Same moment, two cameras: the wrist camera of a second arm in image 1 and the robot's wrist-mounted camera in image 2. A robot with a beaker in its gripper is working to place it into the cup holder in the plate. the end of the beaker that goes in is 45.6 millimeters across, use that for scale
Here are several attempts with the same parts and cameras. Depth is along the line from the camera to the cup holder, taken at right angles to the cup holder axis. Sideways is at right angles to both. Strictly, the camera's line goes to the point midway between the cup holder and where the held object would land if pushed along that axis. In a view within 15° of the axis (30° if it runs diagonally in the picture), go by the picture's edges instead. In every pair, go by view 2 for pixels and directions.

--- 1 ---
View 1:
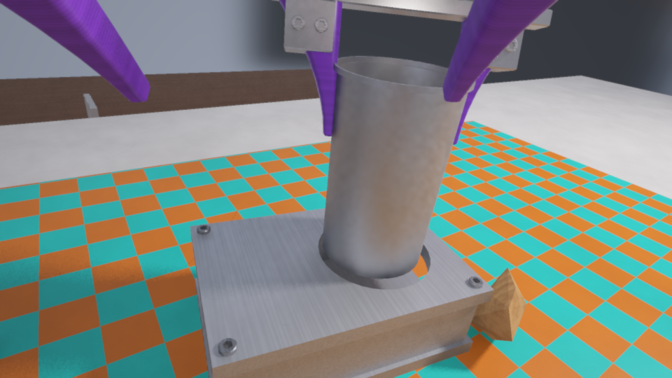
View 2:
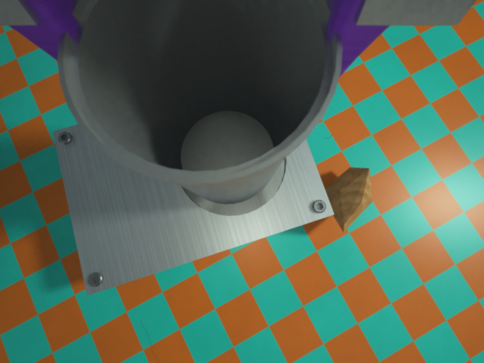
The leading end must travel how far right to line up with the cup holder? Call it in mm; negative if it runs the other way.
1.5
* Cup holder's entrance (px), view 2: (230, 159)
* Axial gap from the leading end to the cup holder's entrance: 1.0 mm

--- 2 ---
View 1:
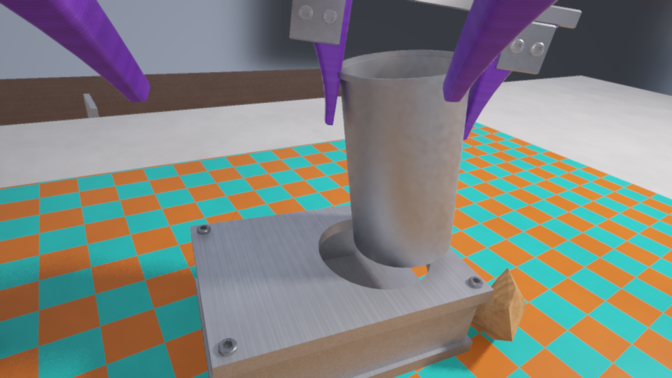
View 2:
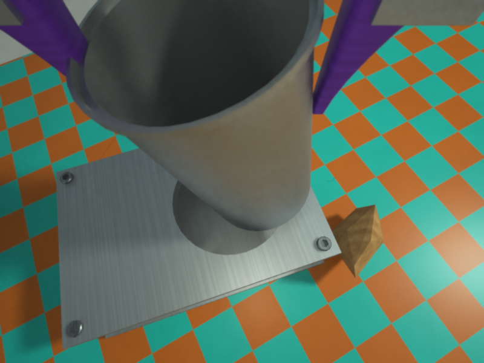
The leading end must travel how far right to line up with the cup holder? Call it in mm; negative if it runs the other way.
-14.2
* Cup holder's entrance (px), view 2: (229, 196)
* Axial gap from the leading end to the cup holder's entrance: 4.2 mm

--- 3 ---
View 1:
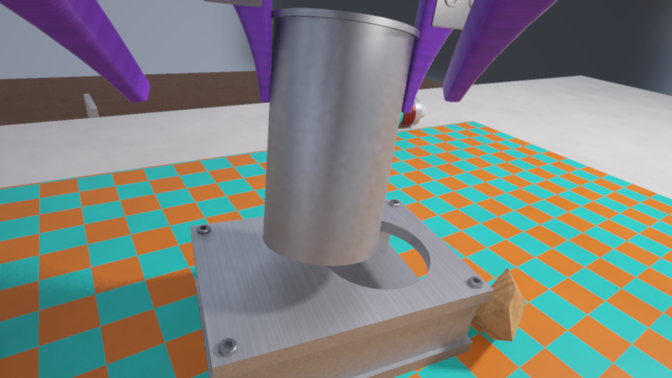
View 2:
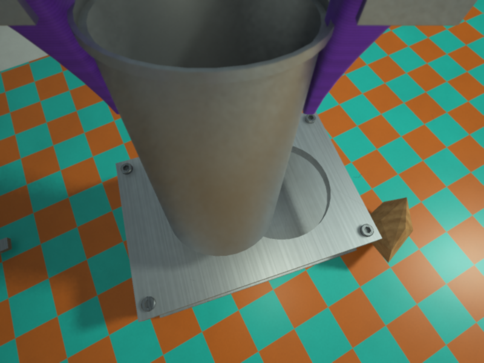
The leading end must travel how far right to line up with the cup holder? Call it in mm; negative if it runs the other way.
26.3
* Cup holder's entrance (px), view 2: (278, 187)
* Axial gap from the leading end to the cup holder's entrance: 15.7 mm

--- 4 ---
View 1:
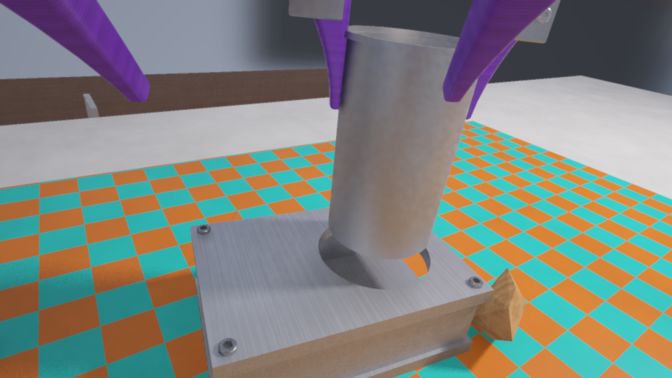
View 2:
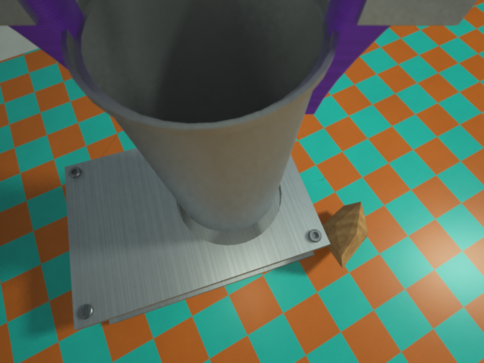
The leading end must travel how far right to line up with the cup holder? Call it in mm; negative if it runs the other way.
0.0
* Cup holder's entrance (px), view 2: (228, 192)
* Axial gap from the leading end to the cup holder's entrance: 12.8 mm

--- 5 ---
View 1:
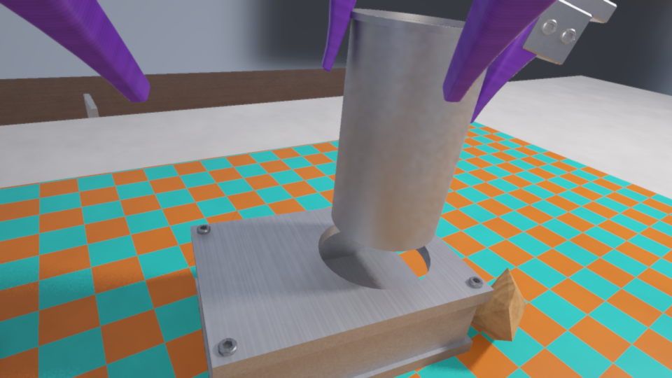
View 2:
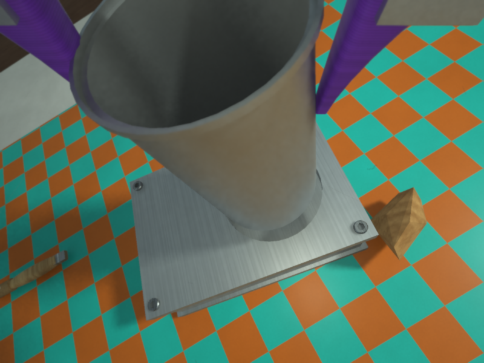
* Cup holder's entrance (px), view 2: (269, 190)
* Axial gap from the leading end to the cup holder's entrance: 18.8 mm
